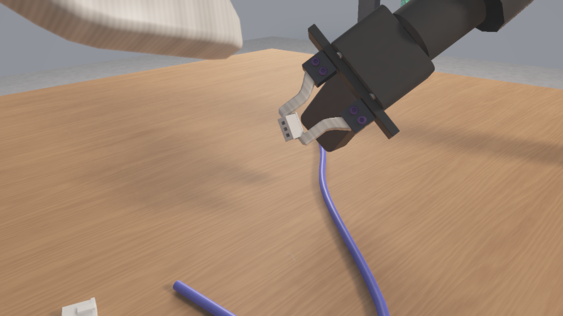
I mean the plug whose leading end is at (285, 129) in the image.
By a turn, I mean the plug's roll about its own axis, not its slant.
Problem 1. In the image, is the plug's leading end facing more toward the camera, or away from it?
Toward
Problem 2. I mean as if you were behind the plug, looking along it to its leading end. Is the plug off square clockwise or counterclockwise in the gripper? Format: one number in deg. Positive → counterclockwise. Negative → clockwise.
18
